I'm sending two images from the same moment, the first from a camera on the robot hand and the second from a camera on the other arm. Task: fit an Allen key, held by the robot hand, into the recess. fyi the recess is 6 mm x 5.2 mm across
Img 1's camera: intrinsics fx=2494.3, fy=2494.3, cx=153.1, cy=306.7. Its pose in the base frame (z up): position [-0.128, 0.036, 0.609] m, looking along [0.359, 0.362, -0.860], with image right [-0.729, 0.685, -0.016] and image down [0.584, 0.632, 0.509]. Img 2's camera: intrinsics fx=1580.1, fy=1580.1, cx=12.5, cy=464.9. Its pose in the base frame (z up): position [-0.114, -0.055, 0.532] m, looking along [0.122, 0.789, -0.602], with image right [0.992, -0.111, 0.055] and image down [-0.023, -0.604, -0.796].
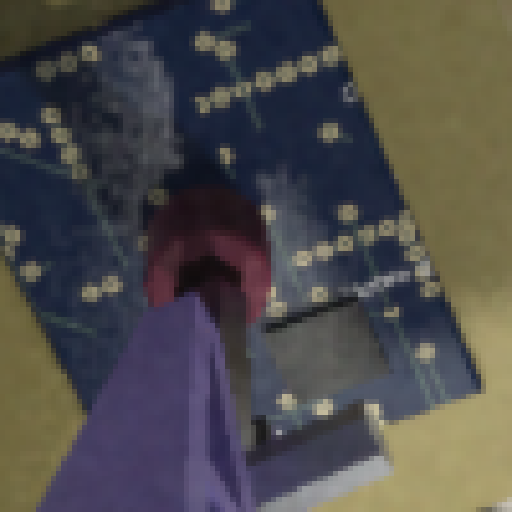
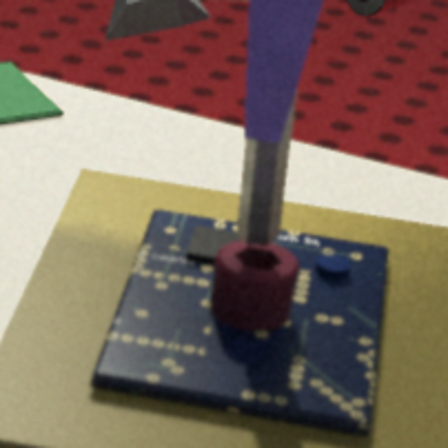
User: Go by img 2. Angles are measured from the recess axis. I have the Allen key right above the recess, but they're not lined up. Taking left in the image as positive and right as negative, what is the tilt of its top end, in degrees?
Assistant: 3°

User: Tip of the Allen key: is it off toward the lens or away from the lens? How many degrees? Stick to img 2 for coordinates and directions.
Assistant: Away from the lens, 6°

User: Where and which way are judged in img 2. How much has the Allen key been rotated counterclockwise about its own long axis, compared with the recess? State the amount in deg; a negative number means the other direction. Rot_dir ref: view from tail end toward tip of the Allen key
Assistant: 4

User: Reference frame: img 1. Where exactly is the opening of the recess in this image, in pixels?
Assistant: x=208, y=285

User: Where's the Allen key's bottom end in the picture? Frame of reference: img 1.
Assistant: x=217, y=305

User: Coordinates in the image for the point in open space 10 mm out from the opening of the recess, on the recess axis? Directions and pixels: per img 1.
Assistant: x=208, y=351

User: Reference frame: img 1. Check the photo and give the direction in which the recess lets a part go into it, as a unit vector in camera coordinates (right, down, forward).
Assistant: [0.02, -0.51, 0.86]

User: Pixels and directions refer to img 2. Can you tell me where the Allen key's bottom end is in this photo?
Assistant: x=257, y=236

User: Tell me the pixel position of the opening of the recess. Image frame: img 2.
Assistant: x=258, y=258

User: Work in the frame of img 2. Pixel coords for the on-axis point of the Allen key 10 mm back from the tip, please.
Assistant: x=265, y=165

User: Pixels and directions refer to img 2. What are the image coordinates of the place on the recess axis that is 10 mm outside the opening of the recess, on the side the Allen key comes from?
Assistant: x=270, y=184

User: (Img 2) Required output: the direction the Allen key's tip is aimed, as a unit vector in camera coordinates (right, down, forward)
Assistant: [0.02, 0.73, 0.68]

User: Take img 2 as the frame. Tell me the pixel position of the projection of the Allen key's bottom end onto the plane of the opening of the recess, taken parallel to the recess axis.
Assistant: x=254, y=255

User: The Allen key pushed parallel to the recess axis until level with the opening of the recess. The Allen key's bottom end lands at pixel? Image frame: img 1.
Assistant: x=216, y=288
